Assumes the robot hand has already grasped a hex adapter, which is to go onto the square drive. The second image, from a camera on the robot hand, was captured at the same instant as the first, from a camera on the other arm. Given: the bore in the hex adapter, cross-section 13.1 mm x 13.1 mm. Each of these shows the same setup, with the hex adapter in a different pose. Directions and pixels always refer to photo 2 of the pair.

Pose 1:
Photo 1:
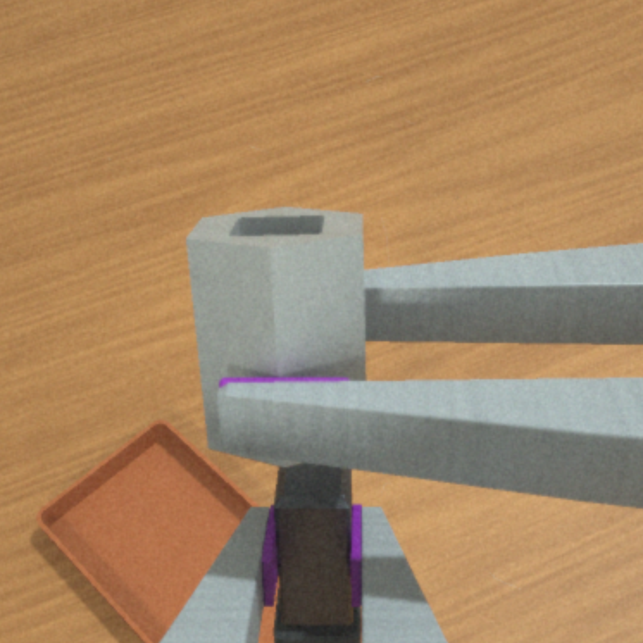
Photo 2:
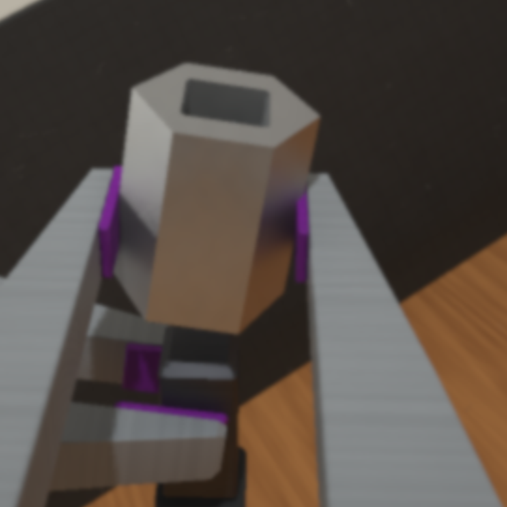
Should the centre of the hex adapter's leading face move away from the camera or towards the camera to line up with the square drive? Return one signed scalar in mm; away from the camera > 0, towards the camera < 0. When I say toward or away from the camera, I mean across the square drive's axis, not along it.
-3

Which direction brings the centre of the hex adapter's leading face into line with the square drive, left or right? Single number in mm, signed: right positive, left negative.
0

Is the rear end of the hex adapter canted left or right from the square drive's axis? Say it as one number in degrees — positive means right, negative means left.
8
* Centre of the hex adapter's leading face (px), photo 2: [197, 281]
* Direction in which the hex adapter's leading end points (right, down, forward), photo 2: [-0.16, 0.90, 0.41]

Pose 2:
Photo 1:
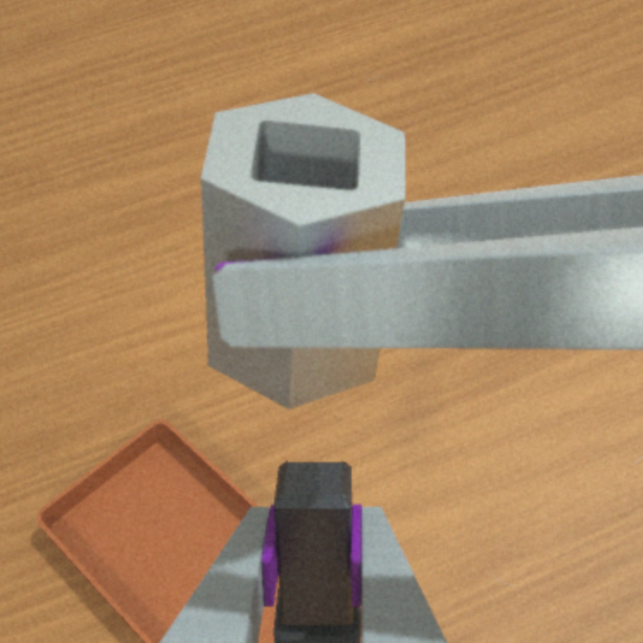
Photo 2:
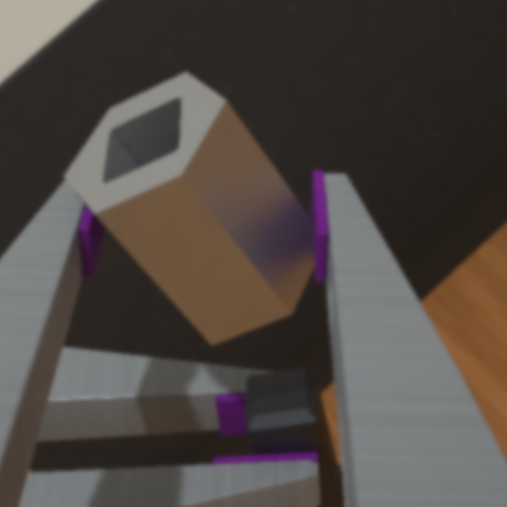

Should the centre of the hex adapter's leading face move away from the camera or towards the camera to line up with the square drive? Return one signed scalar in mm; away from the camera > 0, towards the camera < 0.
-2

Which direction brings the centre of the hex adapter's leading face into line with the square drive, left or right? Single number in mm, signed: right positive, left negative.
0

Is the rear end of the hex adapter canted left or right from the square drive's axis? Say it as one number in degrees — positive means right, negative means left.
-18
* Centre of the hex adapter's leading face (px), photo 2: [250, 273]
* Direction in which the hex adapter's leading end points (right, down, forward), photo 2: [0.49, 0.70, 0.52]
